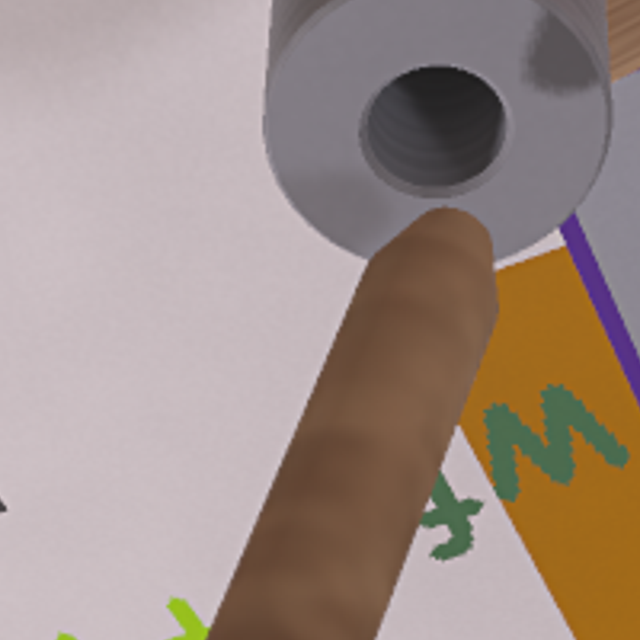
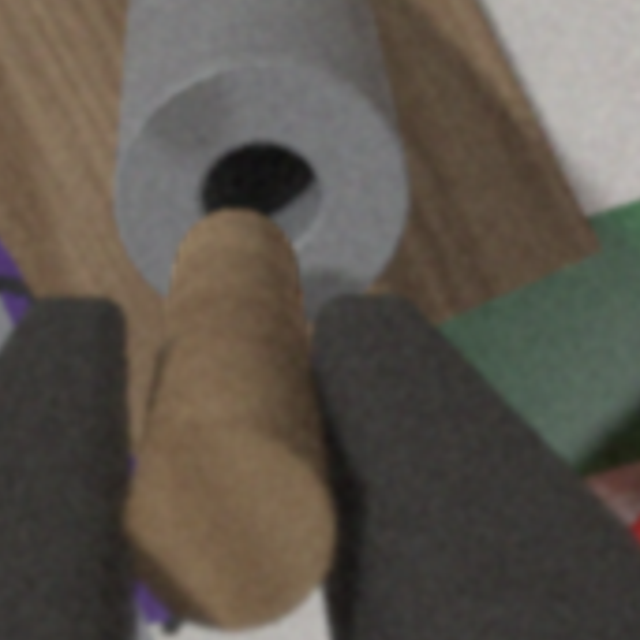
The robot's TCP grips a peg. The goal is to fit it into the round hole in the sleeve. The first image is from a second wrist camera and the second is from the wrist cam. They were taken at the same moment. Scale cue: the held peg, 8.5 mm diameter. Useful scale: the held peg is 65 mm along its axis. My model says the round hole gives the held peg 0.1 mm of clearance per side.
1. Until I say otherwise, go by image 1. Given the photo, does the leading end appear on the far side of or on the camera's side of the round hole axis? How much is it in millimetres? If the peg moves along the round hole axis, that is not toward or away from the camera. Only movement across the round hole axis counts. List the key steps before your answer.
Image 1: leading end at (452, 241), round hole at (436, 132)
Image 2: leading end at (236, 258), round hole at (261, 200)
Let g be the gap along the axis, d the offset away from image 1's camera, and s the offset to the right in image 1
s ≈ 1.0 mm
In image 1 it looks 6.2 mm out along the axis: 0.58 g + 0.82 d = 6.2
In image 2 it looks -2.0 mm across the axis (right is positive): -0.99 d - 0.12 s = -2.0
Solving: g = 8.0 mm, d = 1.9 mm
So: Far side, 1.9 mm

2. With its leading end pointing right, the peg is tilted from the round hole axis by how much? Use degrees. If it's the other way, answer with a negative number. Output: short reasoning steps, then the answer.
Leading end at (452, 241)
30 mm back along its center line: (305, 605)
If it were straight, that would be at (451, 605)
The difference has a component of 147.0 px left
At about 18.62 px/mm, that's 147.0 / 18.62 = 7.9 mm
Its back end leans asin(7.9 / 30) = 15° that way, so its leading end points right
So: 15

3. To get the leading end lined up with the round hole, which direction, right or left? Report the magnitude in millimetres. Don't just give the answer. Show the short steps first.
Leading end at (452, 241), round hole at (436, 132)
Gap along the axis ≈ 8.0 mm
Pushed straight in, it lands at (452, 159)
Its miss has a component of 16.2 px right
Scale that way ≈ 16.1 px/mm
Offset = 16.2 / 16.1 = 1.0 mm
So: Left, 1.0 mm

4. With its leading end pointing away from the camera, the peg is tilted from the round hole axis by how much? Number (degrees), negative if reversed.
-2
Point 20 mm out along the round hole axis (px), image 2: (270, 324)
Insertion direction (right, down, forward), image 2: [0.05, -0.39, 0.92]
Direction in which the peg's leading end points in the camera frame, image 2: [0.08, -0.13, 0.99]
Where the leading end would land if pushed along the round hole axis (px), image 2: (234, 211)
